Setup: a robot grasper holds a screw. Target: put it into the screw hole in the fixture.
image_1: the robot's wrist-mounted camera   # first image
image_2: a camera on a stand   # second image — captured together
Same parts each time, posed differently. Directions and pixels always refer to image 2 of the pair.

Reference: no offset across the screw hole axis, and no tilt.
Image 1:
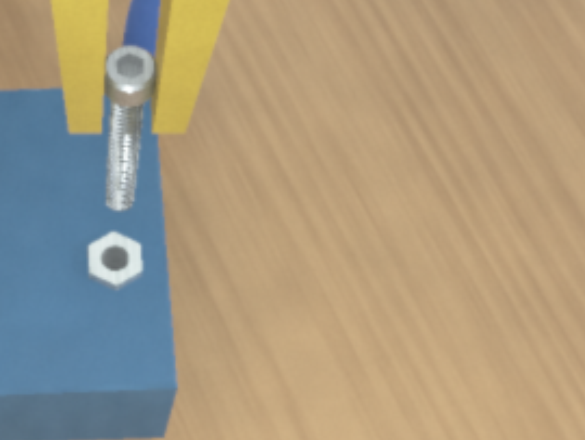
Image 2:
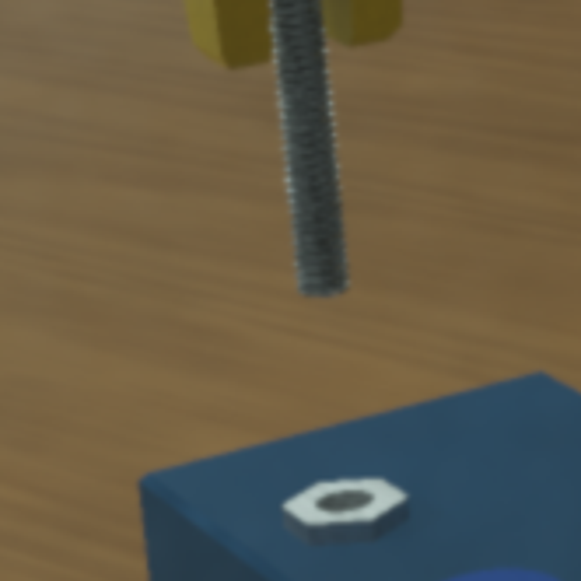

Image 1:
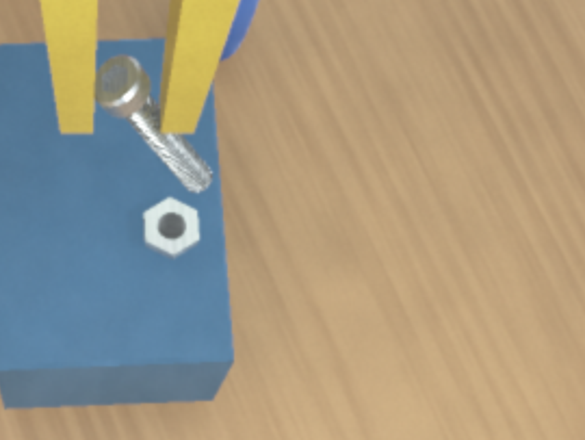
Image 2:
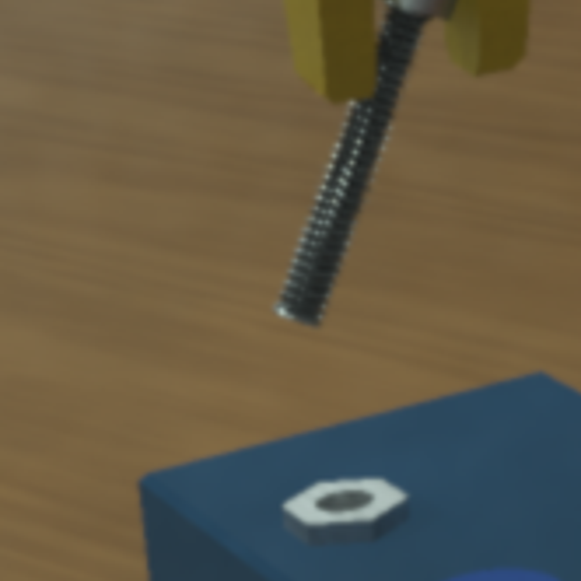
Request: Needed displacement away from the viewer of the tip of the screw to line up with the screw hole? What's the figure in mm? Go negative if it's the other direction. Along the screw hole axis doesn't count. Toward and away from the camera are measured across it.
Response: 1.3
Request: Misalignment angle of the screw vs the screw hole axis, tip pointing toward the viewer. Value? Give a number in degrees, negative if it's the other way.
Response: 11
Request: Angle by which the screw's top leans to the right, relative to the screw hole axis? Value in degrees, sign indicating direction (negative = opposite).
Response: 25
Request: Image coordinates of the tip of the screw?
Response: [297, 319]
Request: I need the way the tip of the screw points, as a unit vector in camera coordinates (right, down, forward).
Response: [-0.34, 0.94, -0.03]

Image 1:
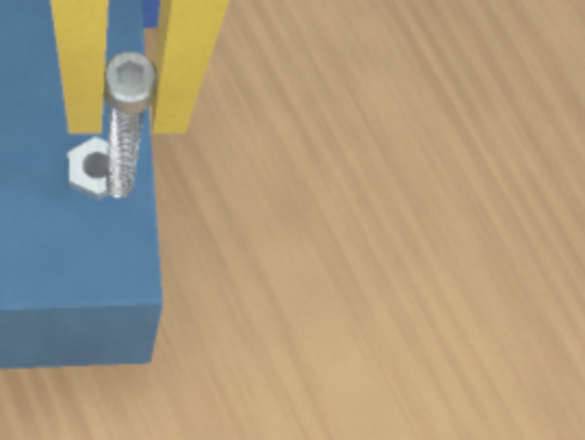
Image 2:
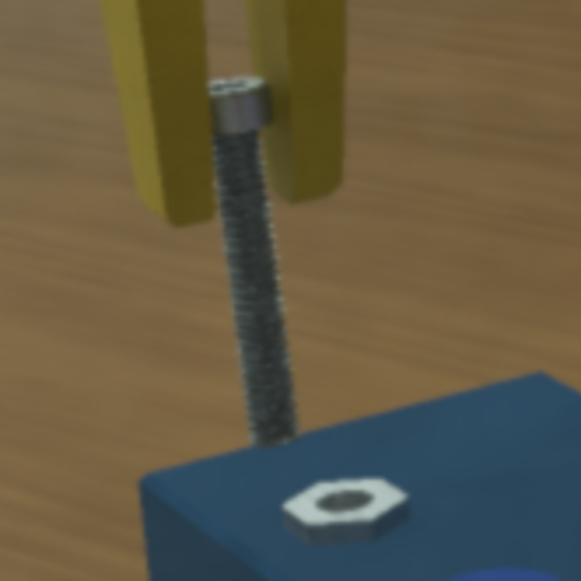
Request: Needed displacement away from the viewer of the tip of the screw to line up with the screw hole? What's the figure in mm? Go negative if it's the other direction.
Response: -6.4
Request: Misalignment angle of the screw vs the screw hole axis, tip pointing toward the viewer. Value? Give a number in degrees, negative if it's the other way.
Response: 5
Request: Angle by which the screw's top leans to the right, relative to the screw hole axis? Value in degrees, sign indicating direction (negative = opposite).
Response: -2
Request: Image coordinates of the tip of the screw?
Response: [275, 440]
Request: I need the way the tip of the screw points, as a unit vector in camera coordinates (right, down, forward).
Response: [0.11, 0.98, 0.14]
